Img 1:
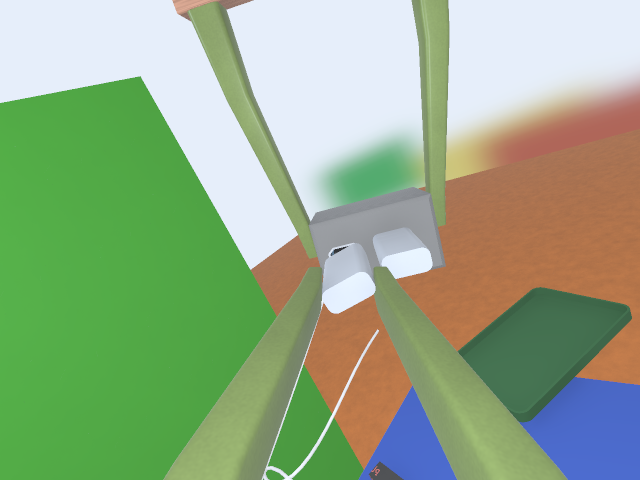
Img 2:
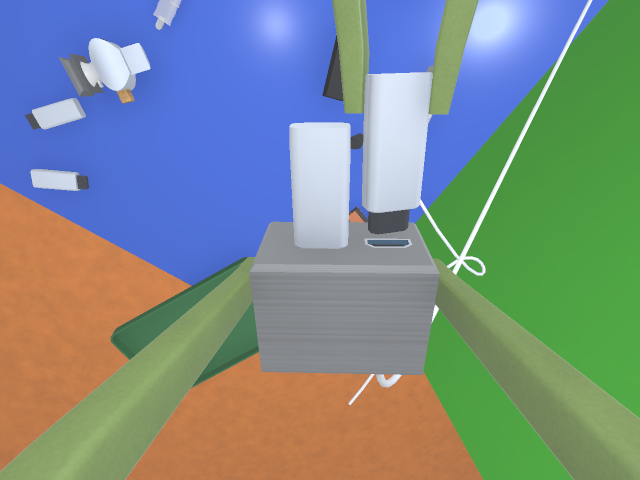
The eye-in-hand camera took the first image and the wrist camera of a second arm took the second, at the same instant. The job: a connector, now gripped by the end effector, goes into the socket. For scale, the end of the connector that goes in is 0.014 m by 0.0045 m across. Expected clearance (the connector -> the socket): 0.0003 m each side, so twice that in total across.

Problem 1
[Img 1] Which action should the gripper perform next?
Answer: Roll the connector 16.1° clockwise, as seen from its back end. Then push it straight in.
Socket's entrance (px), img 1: [345, 252]
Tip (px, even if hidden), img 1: [345, 254]
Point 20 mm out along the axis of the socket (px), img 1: [345, 263]
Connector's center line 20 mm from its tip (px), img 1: [346, 267]
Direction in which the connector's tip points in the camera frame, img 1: [0.04, -0.24, 0.97]
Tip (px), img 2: [389, 230]
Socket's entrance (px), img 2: [388, 243]
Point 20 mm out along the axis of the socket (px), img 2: [392, 189]
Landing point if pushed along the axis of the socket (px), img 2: [387, 243]
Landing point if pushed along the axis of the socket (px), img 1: [345, 251]
